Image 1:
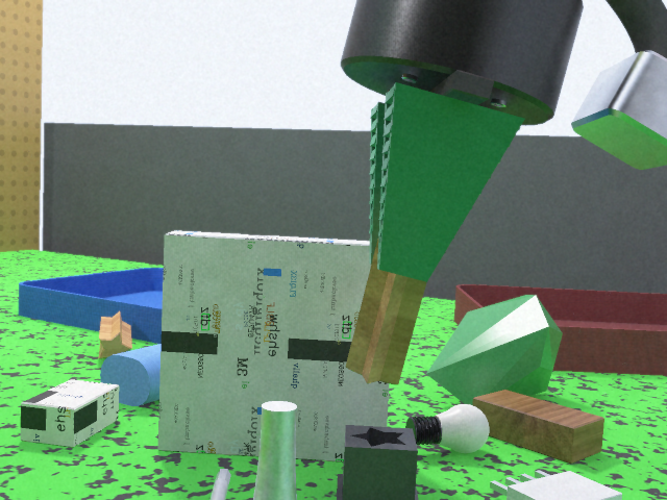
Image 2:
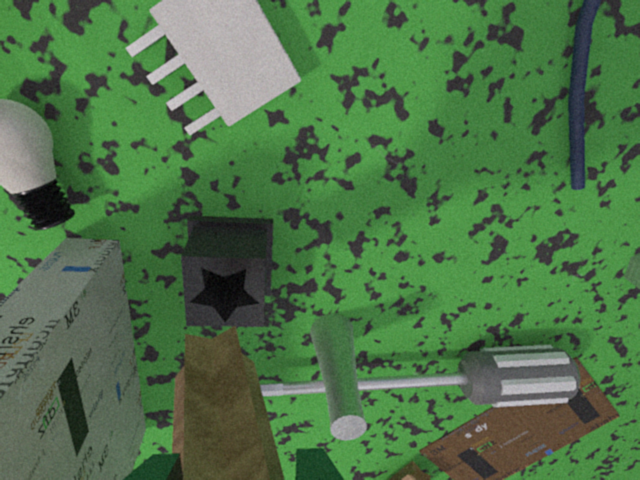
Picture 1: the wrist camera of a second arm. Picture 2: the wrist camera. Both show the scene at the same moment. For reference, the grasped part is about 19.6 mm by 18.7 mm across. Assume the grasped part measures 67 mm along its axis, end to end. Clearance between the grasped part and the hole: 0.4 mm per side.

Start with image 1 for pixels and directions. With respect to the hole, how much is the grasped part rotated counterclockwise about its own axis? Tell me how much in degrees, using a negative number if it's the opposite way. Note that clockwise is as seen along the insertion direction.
5
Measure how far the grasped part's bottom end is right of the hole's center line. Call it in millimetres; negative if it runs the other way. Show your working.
Tip at (373, 374), hole at (380, 437)
Gap along the axis ≈ 22.7 mm
Pushed straight in, it lands at (369, 436)
Its miss has a component of 10.5 px left
Scale that way ≈ 2.81 px/mm
Offset = 10.5 / 2.81 = 3.7 mm
So: -3.7
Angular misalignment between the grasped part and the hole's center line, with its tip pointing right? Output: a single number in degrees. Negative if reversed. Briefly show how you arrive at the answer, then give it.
Tip at (373, 374)
30 mm back along its center line: (393, 296)
If it were straight, that would be at (378, 290)
The difference has a component of 16.2 px right
At about 2.89 px/mm, that's 16.2 / 2.89 = 5.6 mm
Its rear end leans asin(5.6 / 30) = 11° that way, so its tip points left
So: -11
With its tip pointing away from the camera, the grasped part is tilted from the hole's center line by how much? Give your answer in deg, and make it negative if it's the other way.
11
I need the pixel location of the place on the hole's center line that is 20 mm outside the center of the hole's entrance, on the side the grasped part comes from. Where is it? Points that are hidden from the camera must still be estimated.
(383, 382)
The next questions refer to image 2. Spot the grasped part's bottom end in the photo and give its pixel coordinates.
(214, 357)
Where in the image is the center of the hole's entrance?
(224, 293)
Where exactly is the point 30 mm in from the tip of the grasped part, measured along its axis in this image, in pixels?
(223, 444)
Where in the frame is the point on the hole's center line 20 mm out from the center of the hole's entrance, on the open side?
(215, 338)
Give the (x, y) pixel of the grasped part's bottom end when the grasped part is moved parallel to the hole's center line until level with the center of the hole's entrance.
(224, 303)
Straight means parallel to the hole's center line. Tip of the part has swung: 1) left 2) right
1
